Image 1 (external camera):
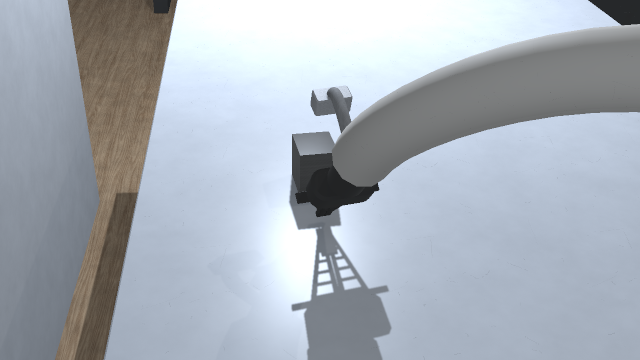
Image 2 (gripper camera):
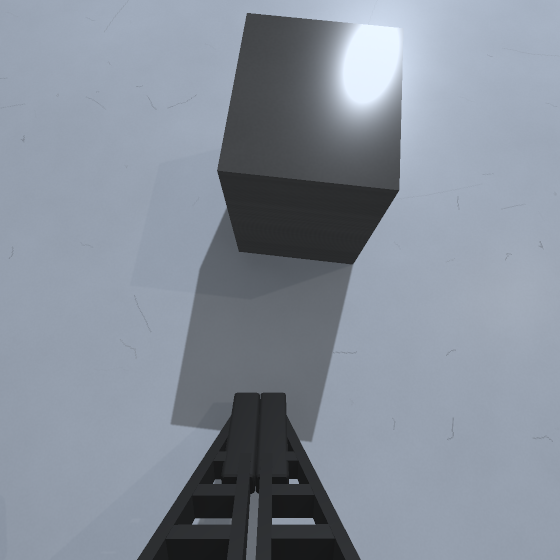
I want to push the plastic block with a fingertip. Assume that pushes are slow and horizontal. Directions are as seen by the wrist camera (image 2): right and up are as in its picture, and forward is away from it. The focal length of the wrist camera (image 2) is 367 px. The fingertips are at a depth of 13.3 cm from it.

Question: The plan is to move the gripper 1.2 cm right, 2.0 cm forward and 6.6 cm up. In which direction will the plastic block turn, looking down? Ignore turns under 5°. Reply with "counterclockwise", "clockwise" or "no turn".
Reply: no turn

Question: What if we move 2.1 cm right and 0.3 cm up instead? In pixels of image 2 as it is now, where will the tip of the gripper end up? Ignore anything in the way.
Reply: (318, 392)

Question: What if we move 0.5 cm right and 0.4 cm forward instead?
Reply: (275, 396)

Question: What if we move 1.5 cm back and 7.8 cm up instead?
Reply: (257, 173)

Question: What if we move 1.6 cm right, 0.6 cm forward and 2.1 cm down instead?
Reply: (303, 449)
